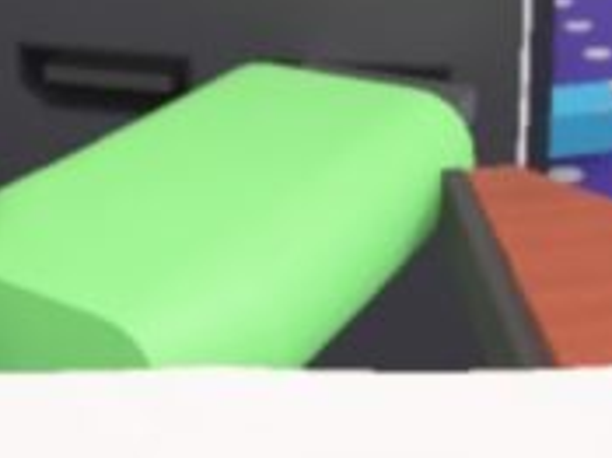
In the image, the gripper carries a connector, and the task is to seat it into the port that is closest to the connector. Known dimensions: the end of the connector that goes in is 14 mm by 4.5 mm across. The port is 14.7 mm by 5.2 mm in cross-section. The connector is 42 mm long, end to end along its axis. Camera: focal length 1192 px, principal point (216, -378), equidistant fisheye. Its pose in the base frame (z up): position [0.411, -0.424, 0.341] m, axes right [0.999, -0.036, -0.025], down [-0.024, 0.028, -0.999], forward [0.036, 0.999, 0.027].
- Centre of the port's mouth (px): (354, 97)
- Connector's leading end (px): (389, 100)
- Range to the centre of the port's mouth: 9.7 cm
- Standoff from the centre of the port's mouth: 2 mm
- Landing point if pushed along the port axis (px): (392, 90)
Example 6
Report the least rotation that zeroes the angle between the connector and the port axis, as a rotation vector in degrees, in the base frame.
[2, -1, 16]
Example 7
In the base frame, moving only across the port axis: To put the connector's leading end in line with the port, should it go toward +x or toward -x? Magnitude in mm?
-x, 3 mm
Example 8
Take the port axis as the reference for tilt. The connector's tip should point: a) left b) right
a
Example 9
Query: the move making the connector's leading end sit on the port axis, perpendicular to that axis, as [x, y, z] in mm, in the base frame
[-2.9, 0.9, -0.7]
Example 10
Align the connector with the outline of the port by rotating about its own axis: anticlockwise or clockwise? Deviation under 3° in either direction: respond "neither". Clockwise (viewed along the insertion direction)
neither
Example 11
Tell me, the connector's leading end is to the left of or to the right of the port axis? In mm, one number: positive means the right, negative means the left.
3
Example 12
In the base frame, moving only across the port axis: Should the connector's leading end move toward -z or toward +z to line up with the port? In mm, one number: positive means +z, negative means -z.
-1
